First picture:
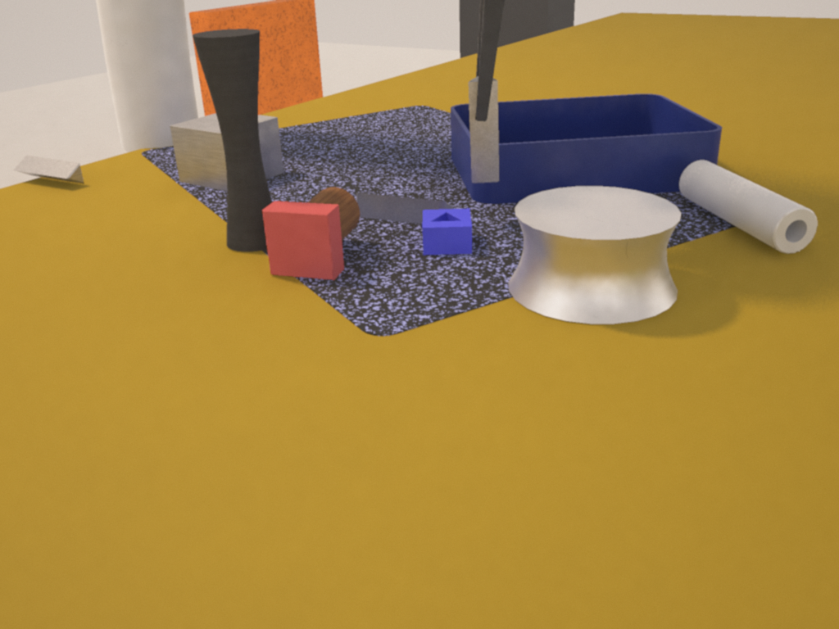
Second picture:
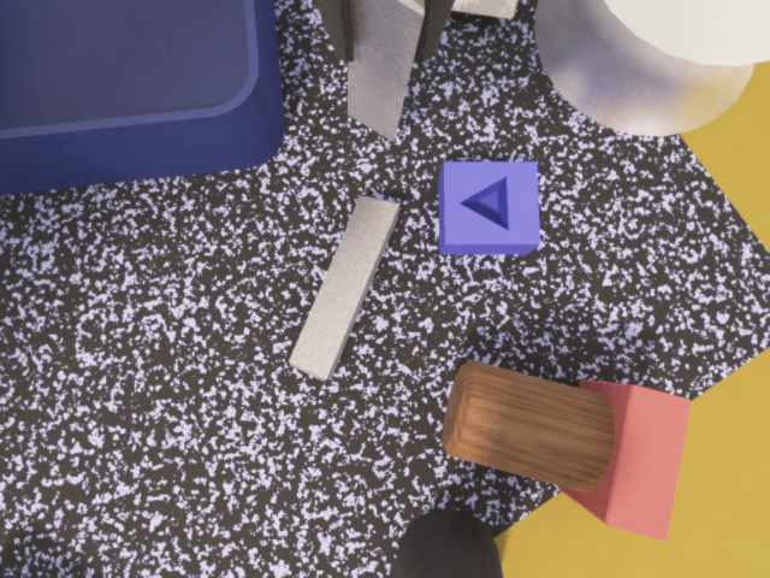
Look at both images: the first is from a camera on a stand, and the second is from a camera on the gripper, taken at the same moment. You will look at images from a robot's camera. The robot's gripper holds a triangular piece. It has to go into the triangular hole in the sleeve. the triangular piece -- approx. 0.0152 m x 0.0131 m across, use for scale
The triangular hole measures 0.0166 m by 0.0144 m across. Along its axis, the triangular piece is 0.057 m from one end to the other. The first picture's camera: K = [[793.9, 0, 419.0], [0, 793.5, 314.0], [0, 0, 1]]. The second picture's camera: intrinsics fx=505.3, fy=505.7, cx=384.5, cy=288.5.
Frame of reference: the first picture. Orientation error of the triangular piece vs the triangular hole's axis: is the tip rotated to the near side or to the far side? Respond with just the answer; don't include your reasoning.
far side
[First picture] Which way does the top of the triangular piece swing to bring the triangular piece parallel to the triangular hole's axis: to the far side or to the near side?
far side
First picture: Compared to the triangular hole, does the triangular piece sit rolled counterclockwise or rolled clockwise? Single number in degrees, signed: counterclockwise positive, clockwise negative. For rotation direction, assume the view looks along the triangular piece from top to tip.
0
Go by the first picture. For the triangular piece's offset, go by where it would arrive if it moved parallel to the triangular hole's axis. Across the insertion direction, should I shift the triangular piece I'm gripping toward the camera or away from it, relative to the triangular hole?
I should shift it toward the camera.
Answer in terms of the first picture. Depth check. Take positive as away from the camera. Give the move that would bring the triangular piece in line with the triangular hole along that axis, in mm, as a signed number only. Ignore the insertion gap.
-34.5
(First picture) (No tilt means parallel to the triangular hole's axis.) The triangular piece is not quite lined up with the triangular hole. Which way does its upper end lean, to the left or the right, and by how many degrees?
To the left, 2°
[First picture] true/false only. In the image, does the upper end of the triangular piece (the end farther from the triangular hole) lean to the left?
true
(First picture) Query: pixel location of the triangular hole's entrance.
(446, 217)
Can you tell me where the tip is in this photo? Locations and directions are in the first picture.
(485, 180)
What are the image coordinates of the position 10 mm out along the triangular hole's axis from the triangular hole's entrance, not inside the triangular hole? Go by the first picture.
(446, 199)
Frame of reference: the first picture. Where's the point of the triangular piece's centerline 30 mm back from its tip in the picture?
(483, 128)
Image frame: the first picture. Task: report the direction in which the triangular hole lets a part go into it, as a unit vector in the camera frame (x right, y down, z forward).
[0.04, 0.90, 0.44]
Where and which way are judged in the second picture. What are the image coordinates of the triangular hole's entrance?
(491, 202)
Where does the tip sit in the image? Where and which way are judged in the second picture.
(378, 117)
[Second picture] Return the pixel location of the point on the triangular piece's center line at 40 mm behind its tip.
(390, 31)
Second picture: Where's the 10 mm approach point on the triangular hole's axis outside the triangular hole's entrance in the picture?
(499, 191)
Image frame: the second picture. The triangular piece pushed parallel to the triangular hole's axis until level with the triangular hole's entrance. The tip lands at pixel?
(378, 132)
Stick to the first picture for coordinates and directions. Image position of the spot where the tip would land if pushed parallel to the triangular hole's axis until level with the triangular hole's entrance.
(485, 196)
